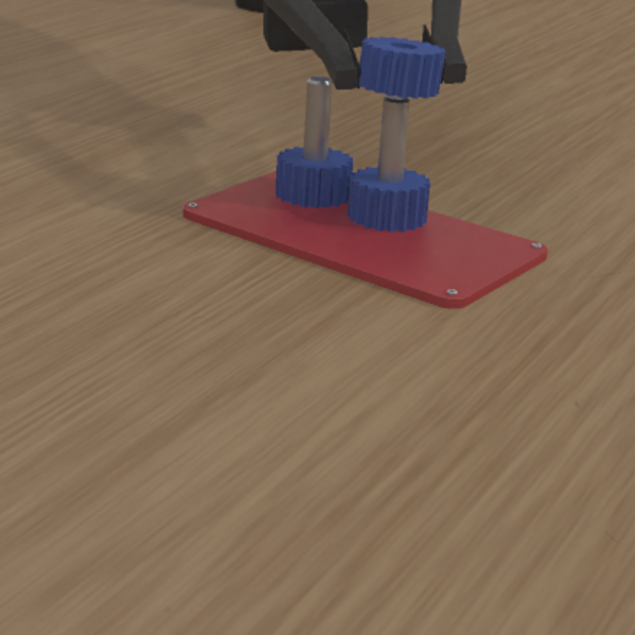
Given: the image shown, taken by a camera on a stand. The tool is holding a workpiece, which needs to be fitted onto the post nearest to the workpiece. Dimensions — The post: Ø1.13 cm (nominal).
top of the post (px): (396, 96)
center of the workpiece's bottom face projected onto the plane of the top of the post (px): (396, 97)
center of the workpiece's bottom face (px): (397, 88)
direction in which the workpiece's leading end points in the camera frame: [-0.10, 0.95, 0.30]
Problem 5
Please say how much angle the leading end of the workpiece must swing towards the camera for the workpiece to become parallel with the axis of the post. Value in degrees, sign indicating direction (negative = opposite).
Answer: -2
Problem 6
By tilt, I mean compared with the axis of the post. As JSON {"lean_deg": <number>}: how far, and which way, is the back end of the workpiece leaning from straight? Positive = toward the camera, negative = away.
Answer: {"lean_deg": -2}
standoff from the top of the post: 4.3 mm
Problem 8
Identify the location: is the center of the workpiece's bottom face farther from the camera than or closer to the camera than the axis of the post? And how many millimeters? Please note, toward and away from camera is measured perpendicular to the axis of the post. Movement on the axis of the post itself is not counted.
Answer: Hard to tell from this view: somewhere between 6.0 mm closer and 4.0 mm farther. I'd look again from closer, or from another side.
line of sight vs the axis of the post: 75°
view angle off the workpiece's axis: 78°
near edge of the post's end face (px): (396, 99)
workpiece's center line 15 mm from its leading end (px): (402, 53)
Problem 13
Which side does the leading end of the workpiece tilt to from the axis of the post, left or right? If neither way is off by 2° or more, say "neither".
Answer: left
